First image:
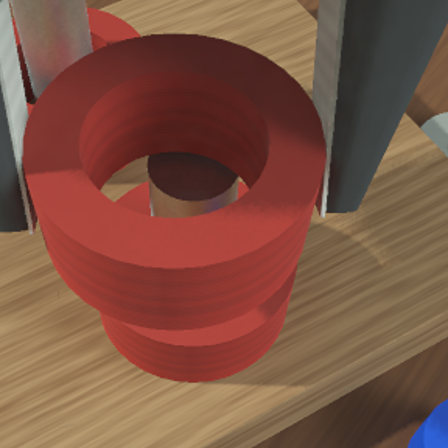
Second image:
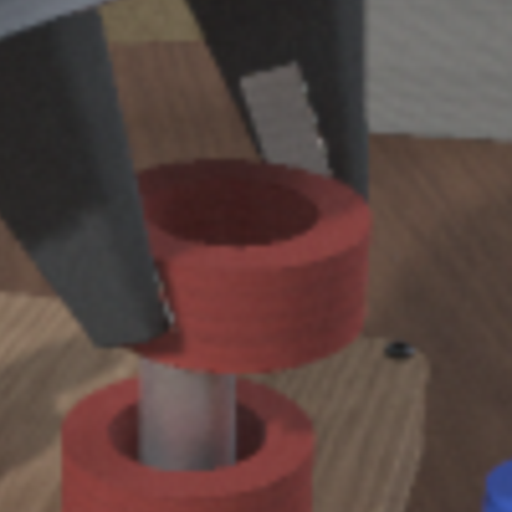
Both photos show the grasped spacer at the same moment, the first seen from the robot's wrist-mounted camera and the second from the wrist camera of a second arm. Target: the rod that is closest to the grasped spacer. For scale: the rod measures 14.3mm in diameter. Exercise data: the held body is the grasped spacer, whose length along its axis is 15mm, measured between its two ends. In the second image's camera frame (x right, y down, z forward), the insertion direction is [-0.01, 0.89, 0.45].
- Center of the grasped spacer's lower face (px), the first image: (175, 215)
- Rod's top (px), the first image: (193, 164)
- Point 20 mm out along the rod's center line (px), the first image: (194, 55)
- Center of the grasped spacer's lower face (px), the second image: (228, 311)
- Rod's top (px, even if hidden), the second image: (189, 288)
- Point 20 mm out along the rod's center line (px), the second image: (190, 160)
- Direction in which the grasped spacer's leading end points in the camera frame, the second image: [-0.02, 0.89, 0.45]
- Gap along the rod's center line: 1.0 mm
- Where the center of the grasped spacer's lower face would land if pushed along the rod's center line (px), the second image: (228, 317)
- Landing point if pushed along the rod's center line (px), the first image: (175, 219)

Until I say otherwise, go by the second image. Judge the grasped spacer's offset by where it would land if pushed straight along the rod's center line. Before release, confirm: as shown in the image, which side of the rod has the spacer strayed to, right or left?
Right

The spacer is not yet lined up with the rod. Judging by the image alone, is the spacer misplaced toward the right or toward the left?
Toward the right

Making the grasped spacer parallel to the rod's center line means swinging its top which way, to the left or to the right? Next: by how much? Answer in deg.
Left, 1 deg

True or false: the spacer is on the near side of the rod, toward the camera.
True
